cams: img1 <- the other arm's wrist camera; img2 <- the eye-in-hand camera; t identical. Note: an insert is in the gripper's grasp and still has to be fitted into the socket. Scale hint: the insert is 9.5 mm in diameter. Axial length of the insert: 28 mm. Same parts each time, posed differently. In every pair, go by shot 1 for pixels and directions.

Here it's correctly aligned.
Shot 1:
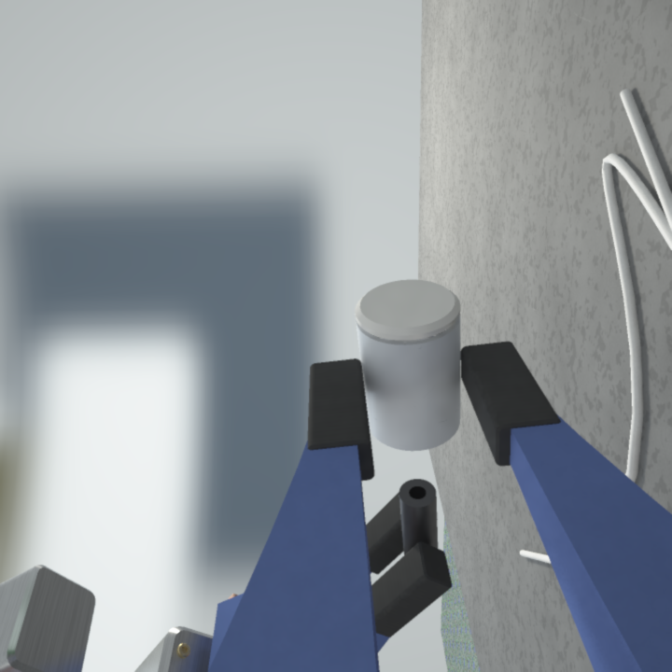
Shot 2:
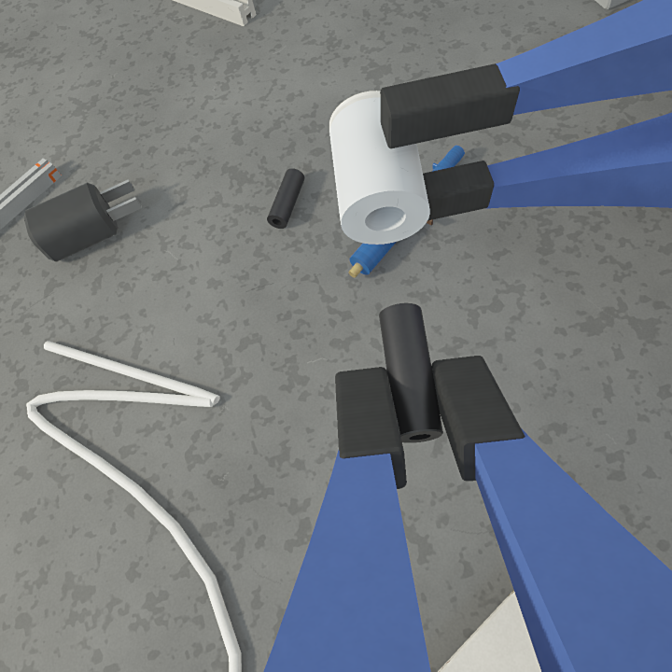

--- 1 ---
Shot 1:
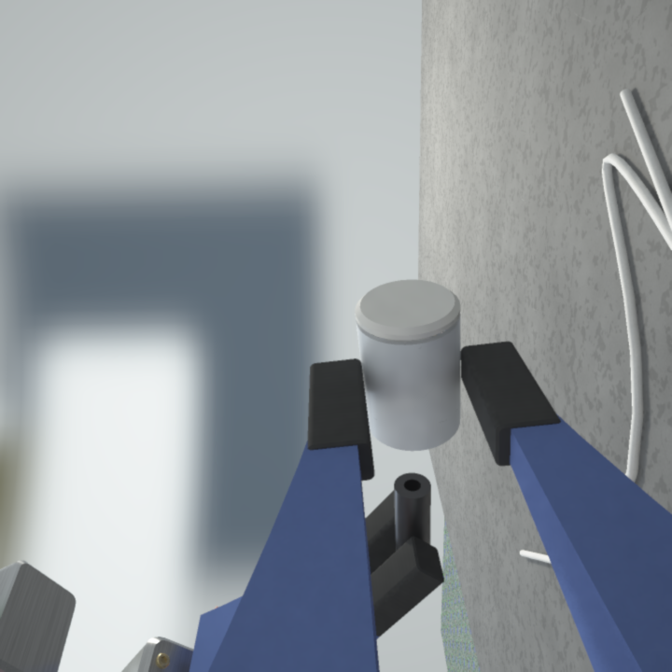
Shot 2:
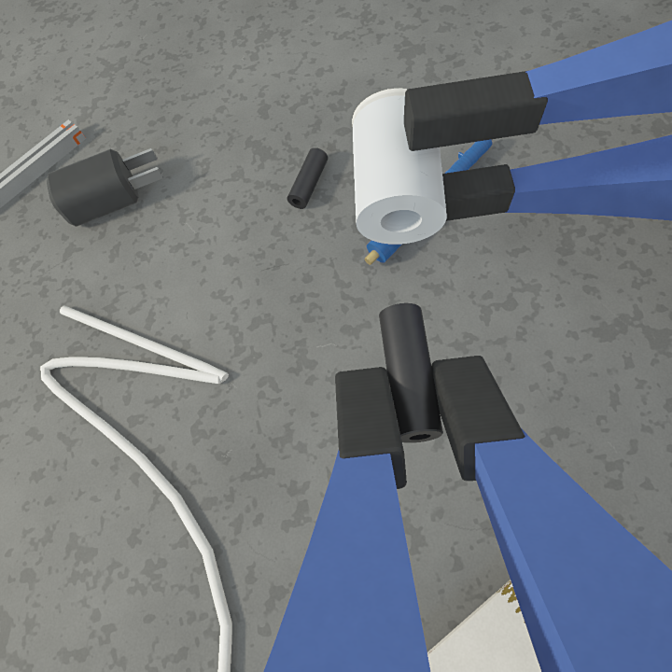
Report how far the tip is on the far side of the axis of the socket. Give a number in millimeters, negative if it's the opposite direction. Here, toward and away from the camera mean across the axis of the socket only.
+1.5
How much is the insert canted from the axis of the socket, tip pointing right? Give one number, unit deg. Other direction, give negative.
+2
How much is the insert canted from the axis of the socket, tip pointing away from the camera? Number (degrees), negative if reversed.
+5
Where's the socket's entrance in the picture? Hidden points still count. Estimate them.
(413, 418)
